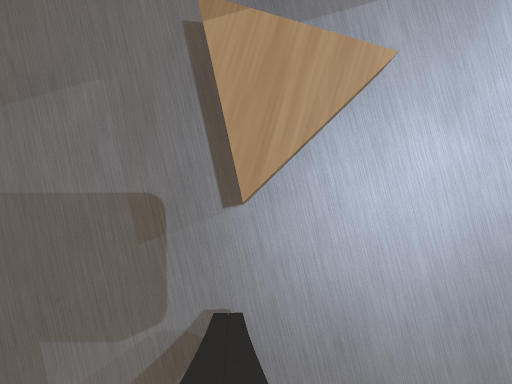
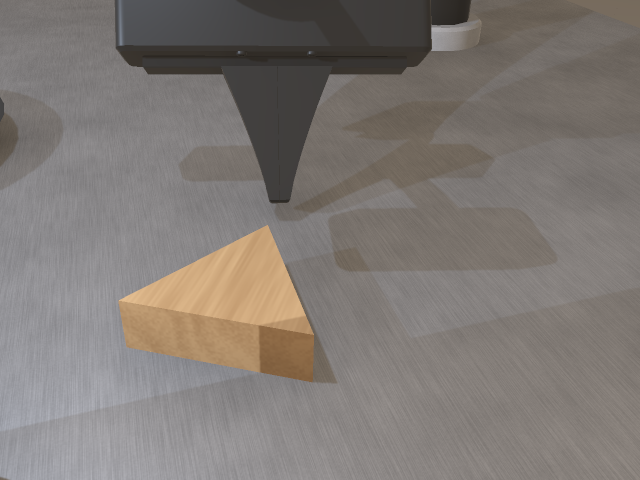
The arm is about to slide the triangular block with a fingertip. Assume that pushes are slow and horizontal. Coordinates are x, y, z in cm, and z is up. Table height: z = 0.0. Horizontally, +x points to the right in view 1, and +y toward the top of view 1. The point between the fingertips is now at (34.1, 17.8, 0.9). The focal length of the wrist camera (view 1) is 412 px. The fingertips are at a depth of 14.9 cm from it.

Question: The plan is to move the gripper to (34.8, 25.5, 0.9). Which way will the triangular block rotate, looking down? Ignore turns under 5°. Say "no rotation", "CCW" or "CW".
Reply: CW
